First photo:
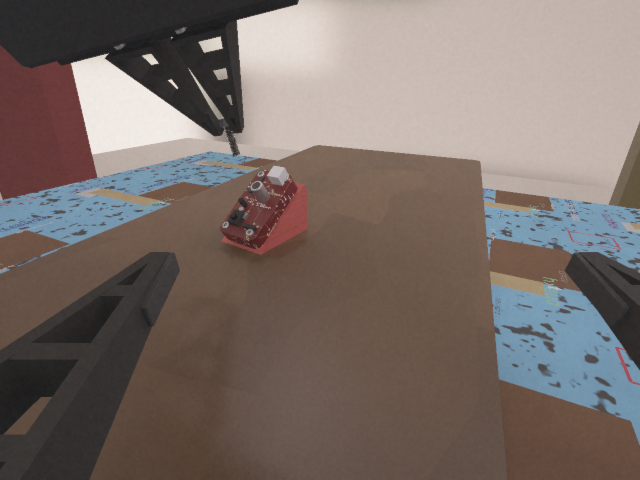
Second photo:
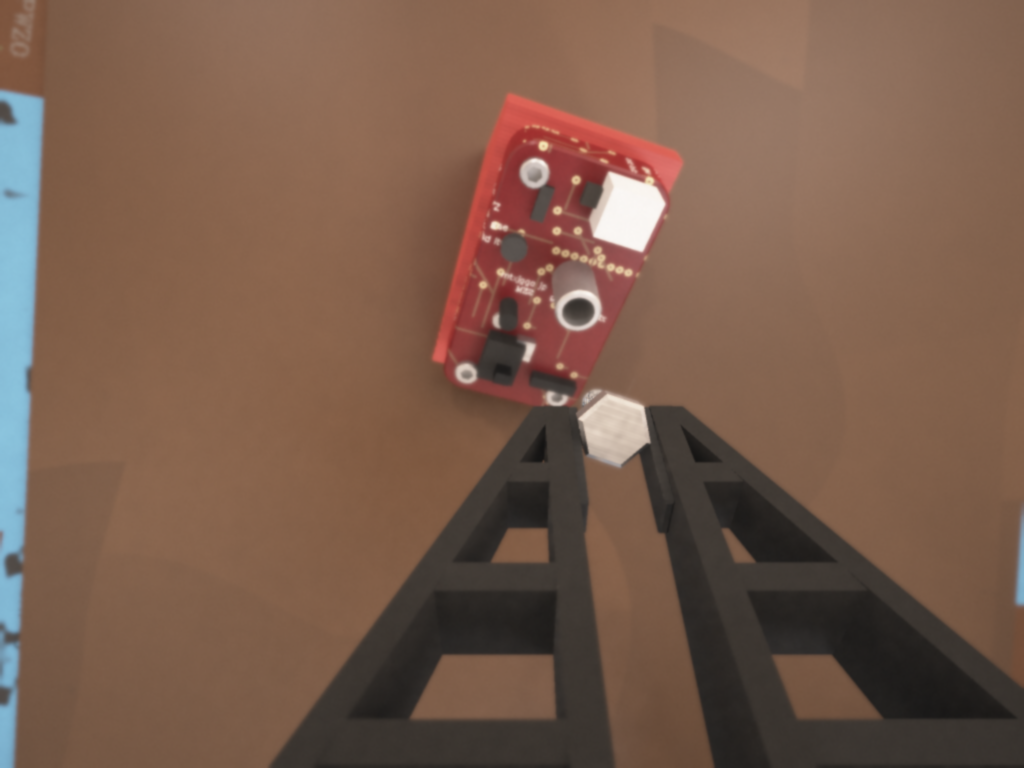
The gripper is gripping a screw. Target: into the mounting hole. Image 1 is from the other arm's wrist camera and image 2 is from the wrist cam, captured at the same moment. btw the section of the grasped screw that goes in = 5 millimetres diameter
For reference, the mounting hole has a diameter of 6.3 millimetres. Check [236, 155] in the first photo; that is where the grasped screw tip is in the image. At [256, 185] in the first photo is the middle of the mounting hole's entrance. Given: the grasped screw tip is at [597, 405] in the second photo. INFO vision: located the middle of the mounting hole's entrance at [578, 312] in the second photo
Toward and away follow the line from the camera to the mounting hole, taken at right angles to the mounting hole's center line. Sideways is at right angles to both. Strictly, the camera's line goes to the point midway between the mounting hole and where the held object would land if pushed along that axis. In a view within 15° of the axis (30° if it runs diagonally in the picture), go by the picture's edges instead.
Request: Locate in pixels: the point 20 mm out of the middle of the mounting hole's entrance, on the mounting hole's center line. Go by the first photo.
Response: [242, 164]
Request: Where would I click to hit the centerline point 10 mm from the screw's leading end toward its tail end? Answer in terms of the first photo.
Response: [231, 138]
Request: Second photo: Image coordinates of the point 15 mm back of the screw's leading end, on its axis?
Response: [607, 421]
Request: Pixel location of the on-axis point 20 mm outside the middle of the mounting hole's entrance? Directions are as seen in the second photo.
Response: [588, 373]
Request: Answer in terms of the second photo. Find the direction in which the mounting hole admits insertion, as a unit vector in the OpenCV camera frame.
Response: [0.00, -0.60, 0.80]
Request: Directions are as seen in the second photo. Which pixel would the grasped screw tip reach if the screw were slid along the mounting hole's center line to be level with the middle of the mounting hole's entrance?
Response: [581, 312]
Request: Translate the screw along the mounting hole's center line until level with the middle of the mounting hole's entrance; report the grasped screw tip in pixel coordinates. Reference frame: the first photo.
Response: [256, 185]
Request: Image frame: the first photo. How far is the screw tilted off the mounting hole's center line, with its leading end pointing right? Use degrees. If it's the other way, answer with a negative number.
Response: -17
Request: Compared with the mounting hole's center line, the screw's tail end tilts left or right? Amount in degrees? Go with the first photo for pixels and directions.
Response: 17 degrees right
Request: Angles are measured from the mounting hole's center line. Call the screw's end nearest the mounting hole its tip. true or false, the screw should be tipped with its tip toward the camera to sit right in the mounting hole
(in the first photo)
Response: false
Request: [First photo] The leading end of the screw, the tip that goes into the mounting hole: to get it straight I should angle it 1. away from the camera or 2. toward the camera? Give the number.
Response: 1
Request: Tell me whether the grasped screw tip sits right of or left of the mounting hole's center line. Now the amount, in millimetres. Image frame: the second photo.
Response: 0.6 mm right
